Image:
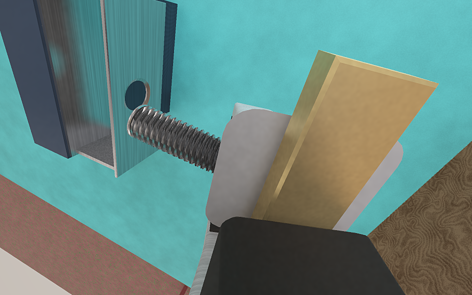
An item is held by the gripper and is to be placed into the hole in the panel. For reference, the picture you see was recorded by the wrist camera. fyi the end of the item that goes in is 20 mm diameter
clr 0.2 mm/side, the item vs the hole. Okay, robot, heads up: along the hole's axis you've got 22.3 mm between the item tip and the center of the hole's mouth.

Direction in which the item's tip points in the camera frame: [-0.91, -0.40, 0.07]
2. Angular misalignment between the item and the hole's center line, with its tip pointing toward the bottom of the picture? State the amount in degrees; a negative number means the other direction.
-3
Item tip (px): (138, 120)
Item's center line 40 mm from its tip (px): (204, 150)
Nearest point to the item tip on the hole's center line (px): (166, 107)
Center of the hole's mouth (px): (137, 96)
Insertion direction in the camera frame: [-0.92, -0.36, 0.17]
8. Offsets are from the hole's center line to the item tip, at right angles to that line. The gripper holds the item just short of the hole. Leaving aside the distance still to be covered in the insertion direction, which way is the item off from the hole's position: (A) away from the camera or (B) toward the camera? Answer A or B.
B
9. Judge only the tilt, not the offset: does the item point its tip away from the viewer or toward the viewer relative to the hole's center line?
Toward
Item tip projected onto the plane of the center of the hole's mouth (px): (105, 107)
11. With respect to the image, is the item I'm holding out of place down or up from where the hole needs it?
down
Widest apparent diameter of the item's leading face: 33 px
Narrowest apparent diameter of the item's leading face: 18 px
